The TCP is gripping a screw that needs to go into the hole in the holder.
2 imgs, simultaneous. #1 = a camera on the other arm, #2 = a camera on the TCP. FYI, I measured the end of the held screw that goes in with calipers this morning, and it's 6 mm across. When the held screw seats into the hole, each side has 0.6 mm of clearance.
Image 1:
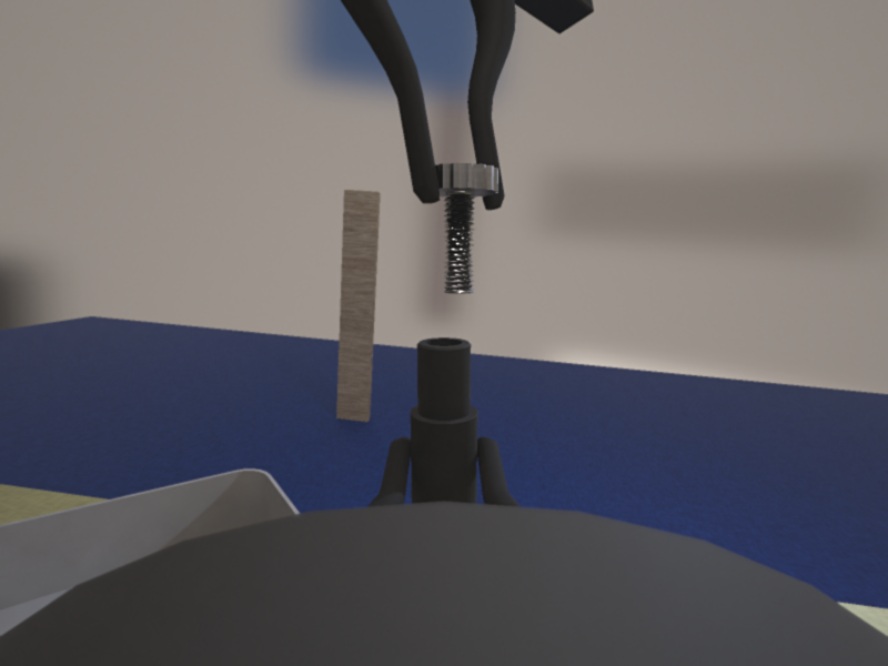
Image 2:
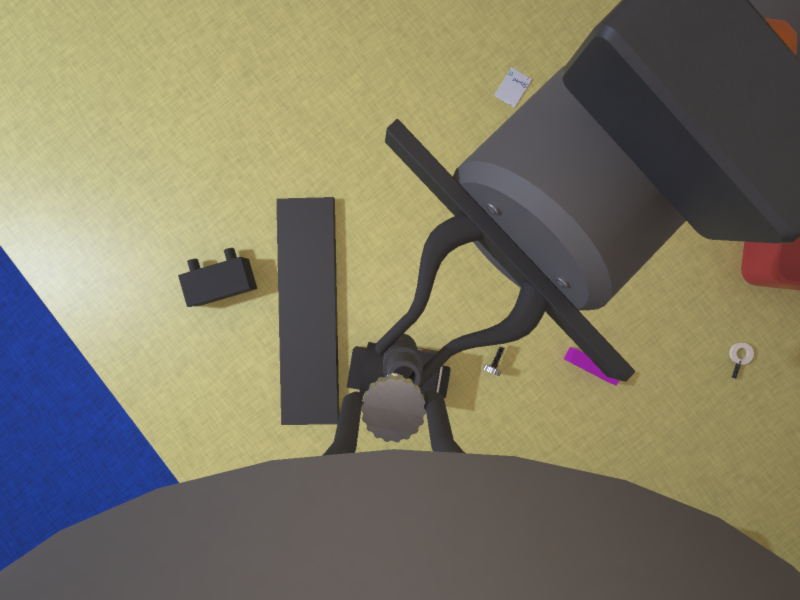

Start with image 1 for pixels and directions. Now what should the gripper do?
Move the screw 2.8 mm to the left and 1.8 mm toward the viewer. Then push it straight in.
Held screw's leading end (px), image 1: x=458, y=292
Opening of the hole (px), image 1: x=443, y=342
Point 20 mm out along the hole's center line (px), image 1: x=443, y=237
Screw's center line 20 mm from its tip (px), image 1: x=459, y=185
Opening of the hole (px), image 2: x=404, y=377
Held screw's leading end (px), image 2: x=393, y=383
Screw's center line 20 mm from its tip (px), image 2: x=393, y=406
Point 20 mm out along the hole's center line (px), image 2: x=406, y=397
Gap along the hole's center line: 9.5 mm
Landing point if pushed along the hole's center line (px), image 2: x=393, y=375
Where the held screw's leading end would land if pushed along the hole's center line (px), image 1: x=458, y=340
